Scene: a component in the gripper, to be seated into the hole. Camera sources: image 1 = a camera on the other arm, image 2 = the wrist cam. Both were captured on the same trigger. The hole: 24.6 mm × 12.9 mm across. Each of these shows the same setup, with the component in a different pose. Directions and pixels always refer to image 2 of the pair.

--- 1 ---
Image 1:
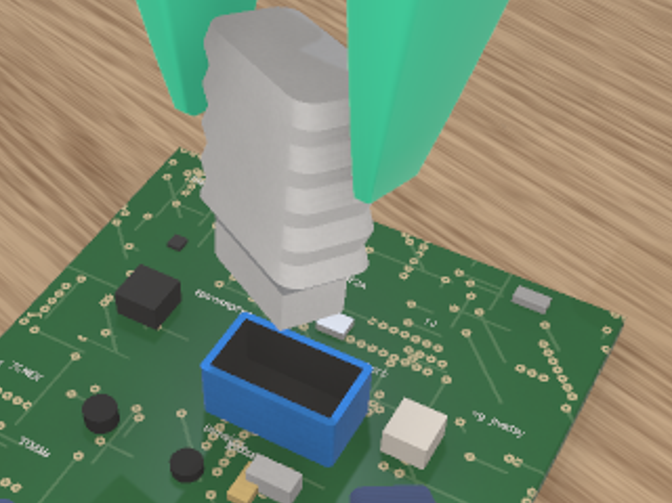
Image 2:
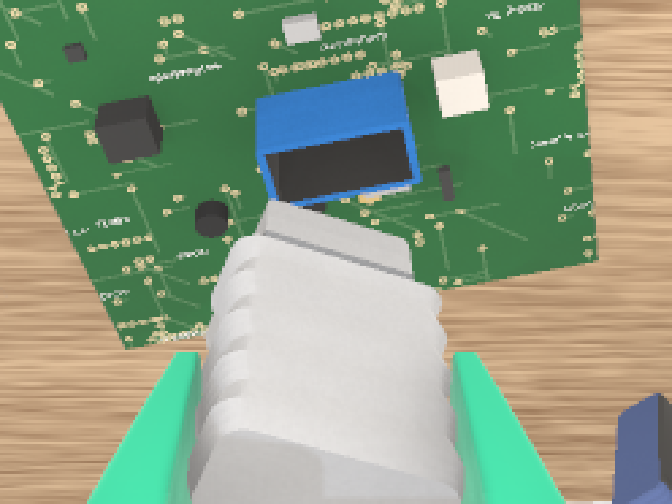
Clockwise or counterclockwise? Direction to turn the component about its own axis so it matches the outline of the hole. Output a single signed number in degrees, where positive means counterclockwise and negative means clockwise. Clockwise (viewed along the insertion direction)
32

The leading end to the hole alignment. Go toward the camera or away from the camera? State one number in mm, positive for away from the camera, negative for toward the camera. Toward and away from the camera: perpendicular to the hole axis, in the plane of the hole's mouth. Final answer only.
1.9

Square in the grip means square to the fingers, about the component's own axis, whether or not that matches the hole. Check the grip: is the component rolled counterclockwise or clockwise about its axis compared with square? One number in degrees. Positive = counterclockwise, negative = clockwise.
-20

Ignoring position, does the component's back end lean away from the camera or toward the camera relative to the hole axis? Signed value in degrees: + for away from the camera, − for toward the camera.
-11

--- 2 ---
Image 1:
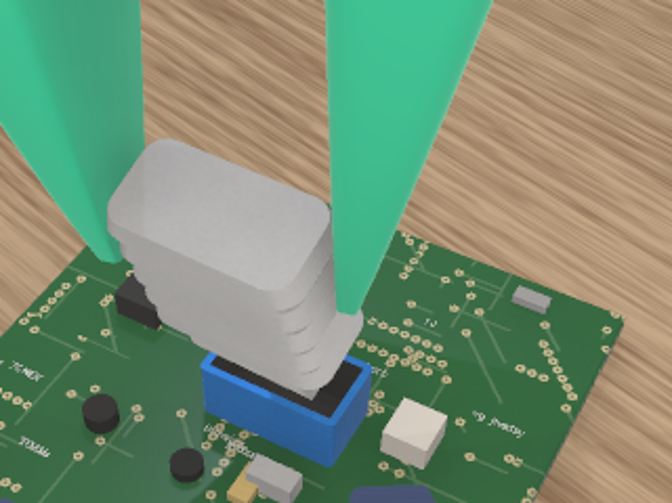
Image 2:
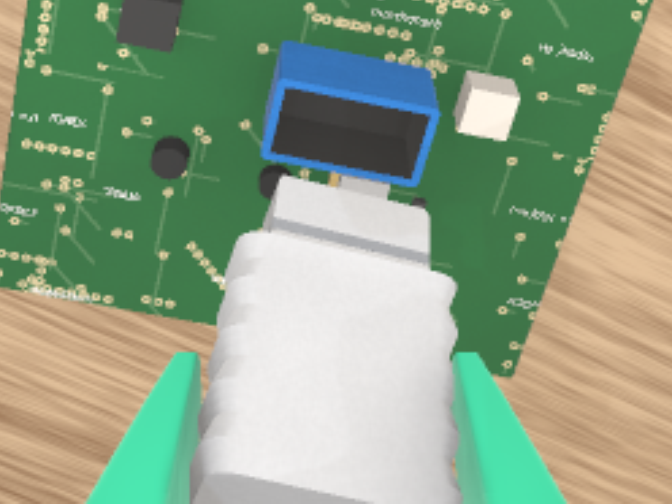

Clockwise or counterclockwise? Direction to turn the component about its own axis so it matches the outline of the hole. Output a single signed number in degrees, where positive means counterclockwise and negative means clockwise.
2

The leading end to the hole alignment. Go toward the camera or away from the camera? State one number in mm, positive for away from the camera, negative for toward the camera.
-5.8

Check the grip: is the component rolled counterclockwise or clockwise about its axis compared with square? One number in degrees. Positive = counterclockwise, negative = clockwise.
-15

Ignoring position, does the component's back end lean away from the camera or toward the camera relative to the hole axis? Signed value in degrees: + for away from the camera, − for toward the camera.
16

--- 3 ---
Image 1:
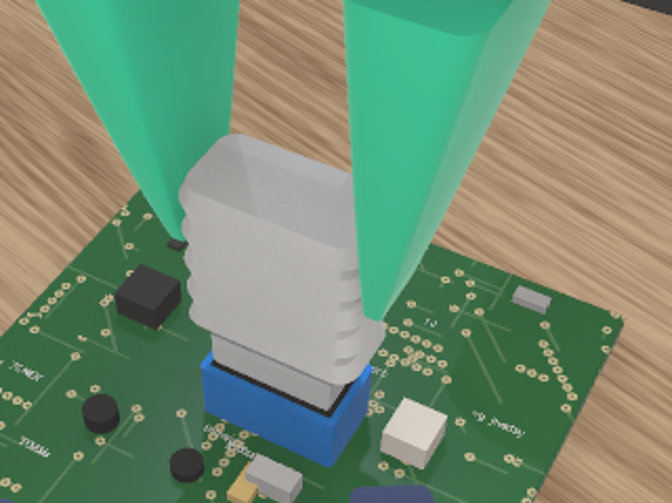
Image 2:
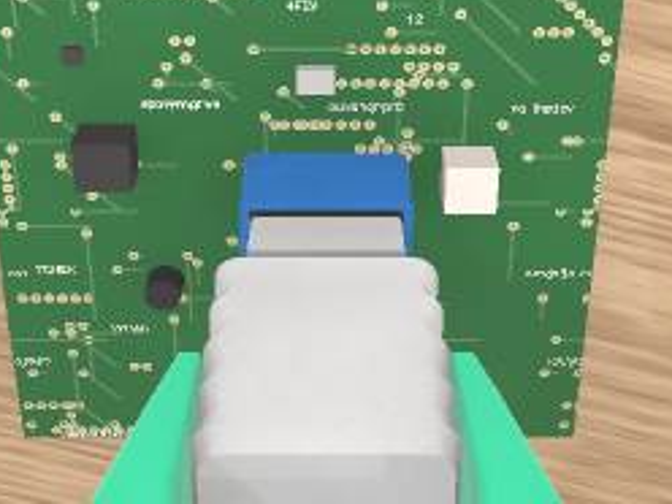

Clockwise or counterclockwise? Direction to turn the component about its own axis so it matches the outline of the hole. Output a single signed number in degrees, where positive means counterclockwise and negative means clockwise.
0

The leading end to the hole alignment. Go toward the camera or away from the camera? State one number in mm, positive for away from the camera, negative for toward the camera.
0.0

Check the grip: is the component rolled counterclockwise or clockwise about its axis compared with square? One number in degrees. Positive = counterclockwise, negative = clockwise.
0

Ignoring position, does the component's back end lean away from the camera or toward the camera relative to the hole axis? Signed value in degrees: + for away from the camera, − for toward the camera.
0

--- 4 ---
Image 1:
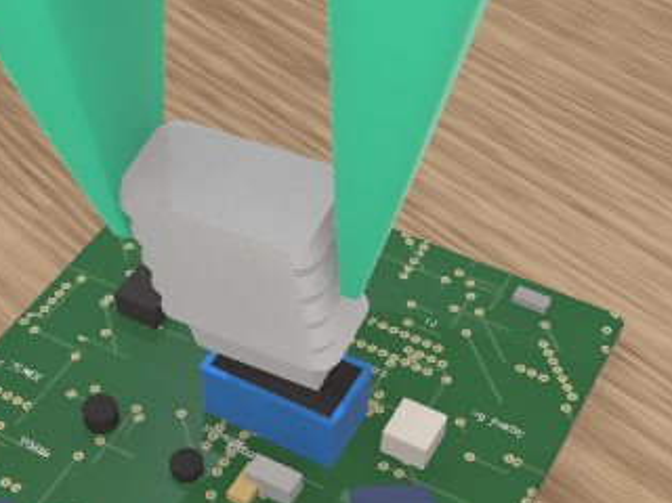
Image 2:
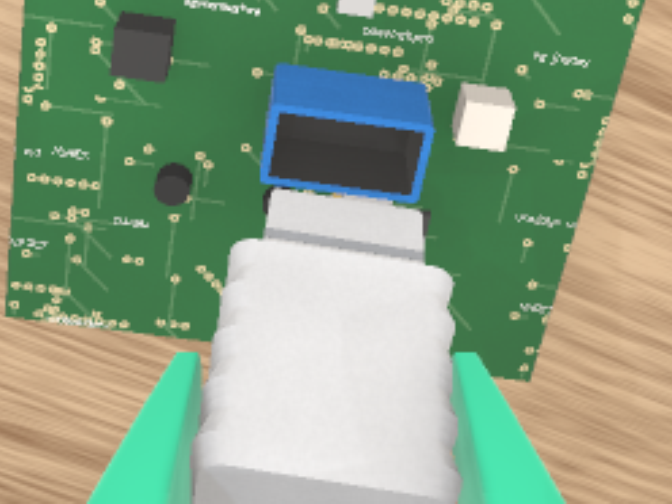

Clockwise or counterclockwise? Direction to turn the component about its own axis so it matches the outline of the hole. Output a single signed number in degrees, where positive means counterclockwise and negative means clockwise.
-1

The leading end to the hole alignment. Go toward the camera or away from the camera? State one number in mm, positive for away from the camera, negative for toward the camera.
-4.4

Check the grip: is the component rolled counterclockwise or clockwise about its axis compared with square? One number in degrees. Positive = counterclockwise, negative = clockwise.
-7

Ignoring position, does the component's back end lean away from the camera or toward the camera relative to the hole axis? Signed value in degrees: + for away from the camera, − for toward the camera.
10

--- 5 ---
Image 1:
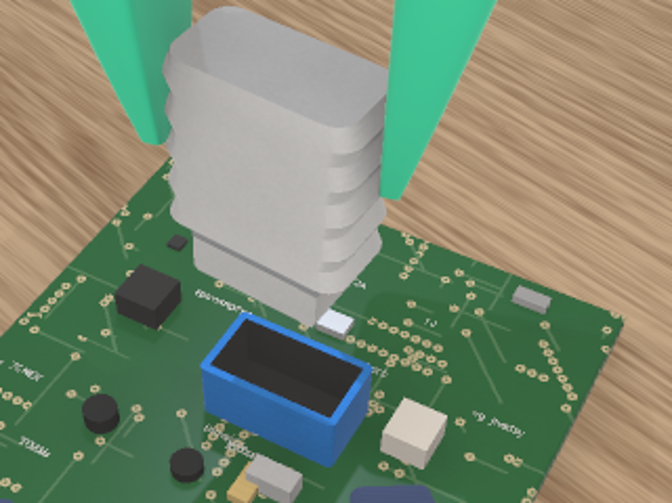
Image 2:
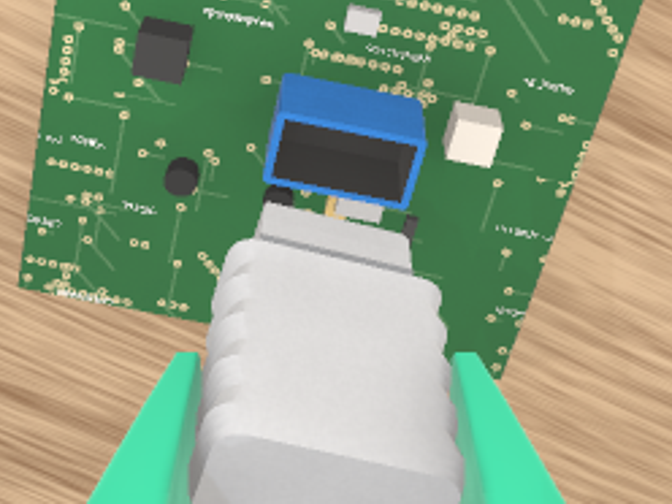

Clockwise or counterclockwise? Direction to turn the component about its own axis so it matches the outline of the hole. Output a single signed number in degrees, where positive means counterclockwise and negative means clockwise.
4

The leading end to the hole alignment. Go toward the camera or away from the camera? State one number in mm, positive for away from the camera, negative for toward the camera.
0.5

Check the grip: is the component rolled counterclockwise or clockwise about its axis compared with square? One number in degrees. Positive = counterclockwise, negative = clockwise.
-16

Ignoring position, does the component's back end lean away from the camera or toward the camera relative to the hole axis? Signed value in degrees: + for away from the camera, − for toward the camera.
-1

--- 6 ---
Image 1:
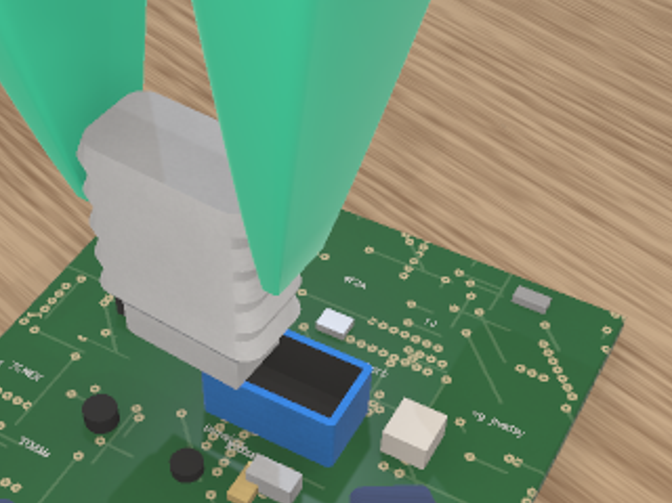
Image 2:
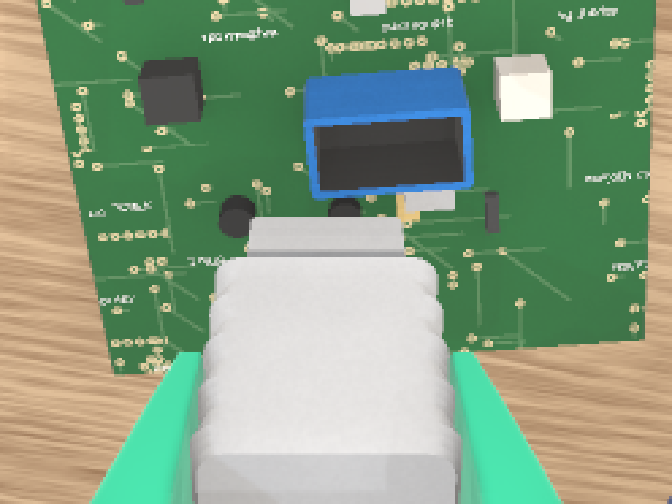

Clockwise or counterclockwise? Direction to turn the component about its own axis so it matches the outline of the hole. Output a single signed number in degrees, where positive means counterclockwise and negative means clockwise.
5

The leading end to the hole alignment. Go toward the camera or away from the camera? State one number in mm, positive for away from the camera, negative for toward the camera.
-9.4

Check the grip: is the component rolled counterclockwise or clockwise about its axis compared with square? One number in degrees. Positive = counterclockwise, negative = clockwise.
0

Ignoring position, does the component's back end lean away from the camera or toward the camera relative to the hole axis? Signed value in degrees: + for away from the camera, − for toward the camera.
0
